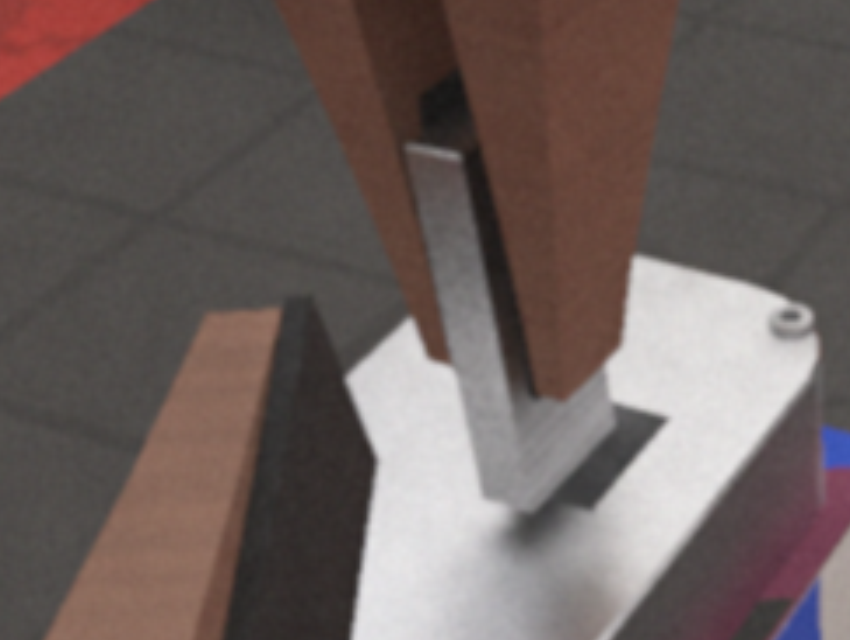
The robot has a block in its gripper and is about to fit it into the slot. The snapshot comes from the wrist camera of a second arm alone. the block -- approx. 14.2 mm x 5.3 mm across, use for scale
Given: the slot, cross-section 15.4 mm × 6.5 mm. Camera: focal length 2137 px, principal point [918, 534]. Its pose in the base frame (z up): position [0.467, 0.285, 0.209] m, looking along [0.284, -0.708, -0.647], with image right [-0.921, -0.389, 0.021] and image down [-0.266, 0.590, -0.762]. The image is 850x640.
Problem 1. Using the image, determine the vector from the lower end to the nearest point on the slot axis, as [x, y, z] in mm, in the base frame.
[-2.1, -5.4, 0.0]
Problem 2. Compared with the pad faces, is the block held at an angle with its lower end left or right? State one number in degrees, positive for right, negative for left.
4
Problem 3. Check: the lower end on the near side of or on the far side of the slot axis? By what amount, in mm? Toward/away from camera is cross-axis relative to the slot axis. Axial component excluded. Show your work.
Lower end at [550, 463], slot at [602, 454]
Gap along the axis ≈ 2.2 mm
Pushed straight in, it lands at [552, 482]
Its miss has a component of 22.7 px to the near side
Scale that way ≈ 6.73 px/mm
Offset = 22.7 / 6.73 = 3.4 mm
Final answer: Near side, 3.4 mm
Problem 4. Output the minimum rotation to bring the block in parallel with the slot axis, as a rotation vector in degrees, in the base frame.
[0, -4, 0]
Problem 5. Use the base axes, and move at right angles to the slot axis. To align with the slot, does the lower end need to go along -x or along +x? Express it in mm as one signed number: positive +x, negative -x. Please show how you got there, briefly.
Move right ≈ 4.8 mm, along [-0.83, -0.55, 0.00]
Move to the far side ≈ 3.4 mm, along [0.55, -0.83, 0.00]
x: 4.8 × -0.83 + 3.4 × 0.55 = -2.1 mm
Final answer: -2.1
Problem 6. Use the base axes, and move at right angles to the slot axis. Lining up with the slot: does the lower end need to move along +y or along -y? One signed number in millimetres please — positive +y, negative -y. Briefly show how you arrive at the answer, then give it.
Move right ≈ 4.8 mm, along [-0.83, -0.55, 0.00]
Move to the far side ≈ 3.4 mm, along [0.55, -0.83, 0.00]
y: 4.8 × -0.55 + 3.4 × -0.83 = -5.5 mm
Final answer: -5.5
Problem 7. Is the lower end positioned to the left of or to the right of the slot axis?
Left
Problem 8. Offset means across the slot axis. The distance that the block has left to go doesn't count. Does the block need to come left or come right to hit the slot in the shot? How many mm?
Right, 4.8 mm
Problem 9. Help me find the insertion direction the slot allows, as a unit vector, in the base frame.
[0.00, 0.00, -1.00]
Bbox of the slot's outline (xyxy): [529, 400, 672, 512]
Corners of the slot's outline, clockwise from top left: [612, 400], [672, 417], [592, 512], [529, 493]
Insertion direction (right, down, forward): [-0.02, 0.76, 0.65]
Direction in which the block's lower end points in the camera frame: [0.04, 0.78, 0.62]
